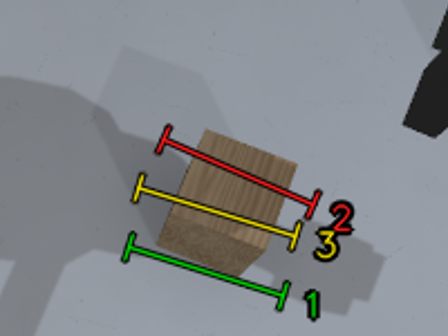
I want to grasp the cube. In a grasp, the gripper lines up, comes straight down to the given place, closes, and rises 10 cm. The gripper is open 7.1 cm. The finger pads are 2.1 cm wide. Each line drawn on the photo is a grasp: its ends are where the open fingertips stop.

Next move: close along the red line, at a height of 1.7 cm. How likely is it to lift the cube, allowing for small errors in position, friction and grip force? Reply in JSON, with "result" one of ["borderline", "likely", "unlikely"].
{"result": "likely"}
